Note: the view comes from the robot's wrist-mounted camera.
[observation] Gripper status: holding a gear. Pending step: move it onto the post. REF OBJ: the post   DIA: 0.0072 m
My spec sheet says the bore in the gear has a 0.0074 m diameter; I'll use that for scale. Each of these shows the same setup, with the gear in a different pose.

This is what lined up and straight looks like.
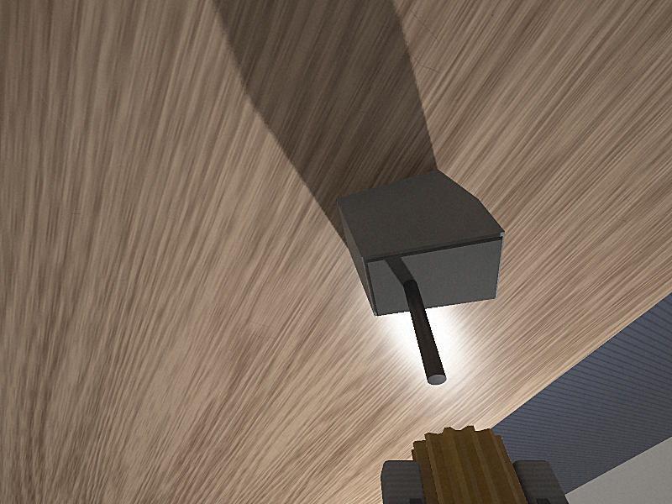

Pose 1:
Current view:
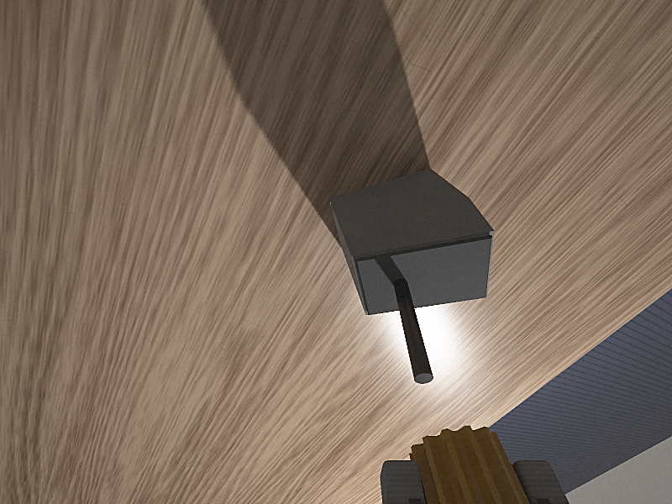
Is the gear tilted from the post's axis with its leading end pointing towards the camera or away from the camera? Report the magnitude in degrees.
2° towards
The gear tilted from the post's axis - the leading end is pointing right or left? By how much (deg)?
4° left
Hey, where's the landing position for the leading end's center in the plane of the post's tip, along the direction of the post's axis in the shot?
x=434, y=379

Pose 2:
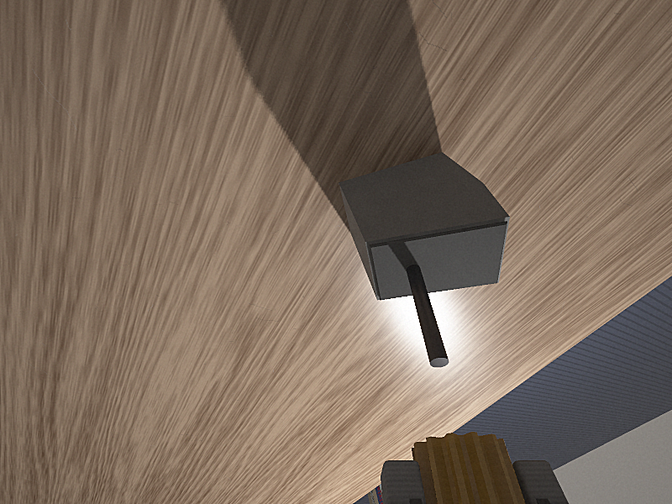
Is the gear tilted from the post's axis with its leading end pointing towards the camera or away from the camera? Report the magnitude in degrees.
4° towards
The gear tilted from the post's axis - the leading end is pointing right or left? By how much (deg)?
2° right
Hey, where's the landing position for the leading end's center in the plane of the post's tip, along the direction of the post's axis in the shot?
x=434, y=363

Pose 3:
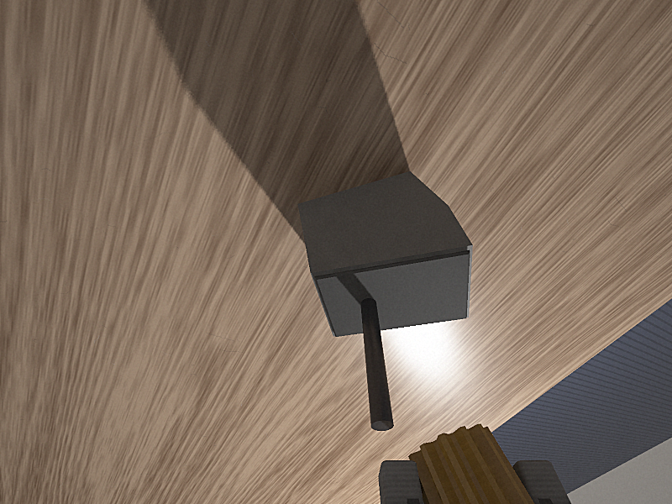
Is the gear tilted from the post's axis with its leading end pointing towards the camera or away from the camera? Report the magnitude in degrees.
5° towards
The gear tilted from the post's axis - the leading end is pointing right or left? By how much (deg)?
14° left
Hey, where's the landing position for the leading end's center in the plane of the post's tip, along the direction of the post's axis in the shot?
x=444, y=434

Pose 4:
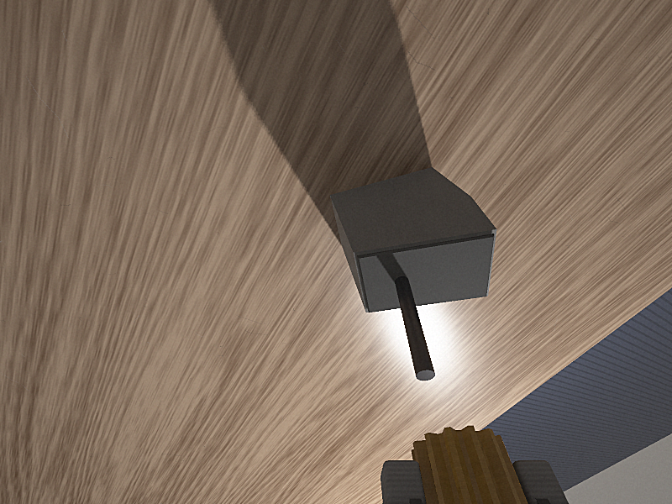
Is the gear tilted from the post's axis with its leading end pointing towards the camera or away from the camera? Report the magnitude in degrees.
0°
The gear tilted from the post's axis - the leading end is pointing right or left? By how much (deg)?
0°
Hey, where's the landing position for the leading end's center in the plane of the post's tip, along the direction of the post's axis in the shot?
x=436, y=378
